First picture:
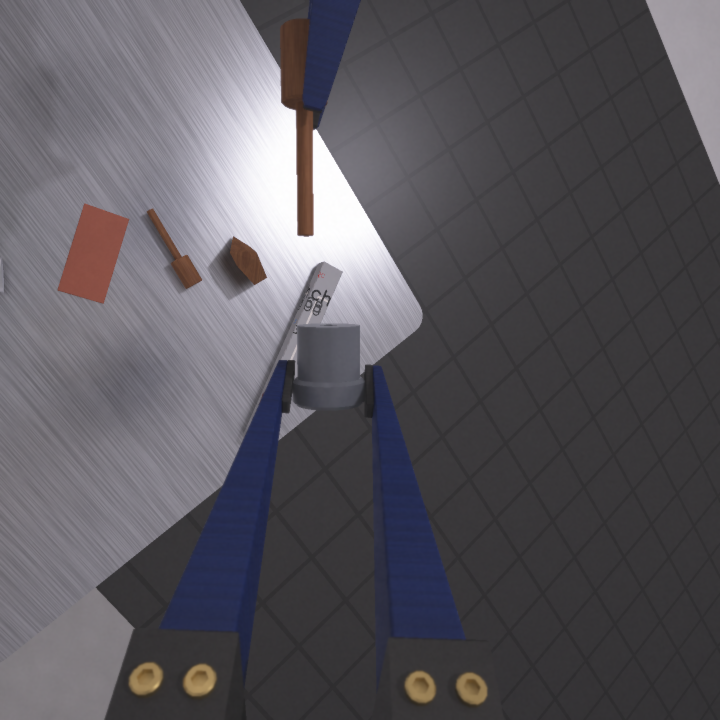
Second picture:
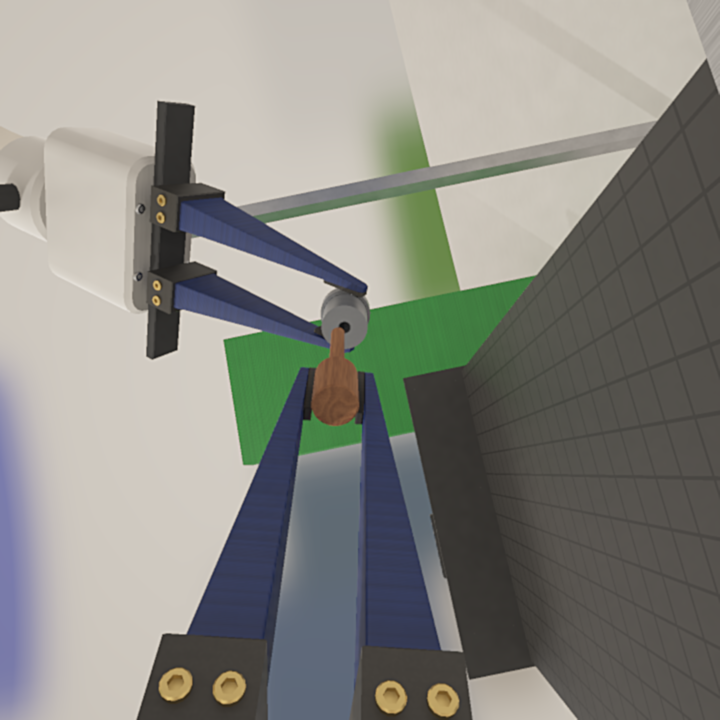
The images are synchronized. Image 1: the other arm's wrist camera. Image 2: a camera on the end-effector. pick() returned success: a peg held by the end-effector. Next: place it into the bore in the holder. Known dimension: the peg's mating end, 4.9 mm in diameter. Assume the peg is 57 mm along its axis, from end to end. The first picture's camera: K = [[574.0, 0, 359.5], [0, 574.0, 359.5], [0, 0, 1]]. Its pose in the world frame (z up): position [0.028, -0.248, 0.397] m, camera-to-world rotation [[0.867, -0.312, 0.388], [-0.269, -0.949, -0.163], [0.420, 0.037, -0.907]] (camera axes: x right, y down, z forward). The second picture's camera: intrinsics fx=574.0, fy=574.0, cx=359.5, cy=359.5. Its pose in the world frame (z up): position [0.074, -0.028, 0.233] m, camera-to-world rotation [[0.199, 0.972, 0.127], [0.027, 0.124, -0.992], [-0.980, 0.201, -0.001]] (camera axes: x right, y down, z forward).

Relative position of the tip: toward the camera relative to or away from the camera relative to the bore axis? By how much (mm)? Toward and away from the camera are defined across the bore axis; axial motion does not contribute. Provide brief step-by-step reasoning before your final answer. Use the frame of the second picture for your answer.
The second picture: tip at [337, 333], bore at [344, 327]
The first picture: tip at [305, 235], bore at [328, 325]
Let g be the gap along the axis, d the offset away from the second picture's camera, and s the offset to the right in the second picture
s ≈ -2.3 mm
In the second picture it looks 2.4 mm out along the axis: 0.34 g + 0.94 d + 0.01 s = 2.4
In the first picture it looks 25.7 mm out along the axis: 1.0 g + 0.01 d + 0.06 s = 25.7
Solving: g = 25.9 mm, d = -6.8 mm
=> toward, 6.8 mm
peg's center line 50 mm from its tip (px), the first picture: [303, 54]
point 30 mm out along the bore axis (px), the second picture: [342, 355]
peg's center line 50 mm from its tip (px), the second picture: [335, 395]
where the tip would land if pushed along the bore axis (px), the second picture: [339, 311]
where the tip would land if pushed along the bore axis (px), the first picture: [306, 325]

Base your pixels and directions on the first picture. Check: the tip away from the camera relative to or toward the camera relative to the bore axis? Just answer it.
toward

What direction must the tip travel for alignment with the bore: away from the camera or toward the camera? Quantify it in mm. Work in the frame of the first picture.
away, 2.9 mm
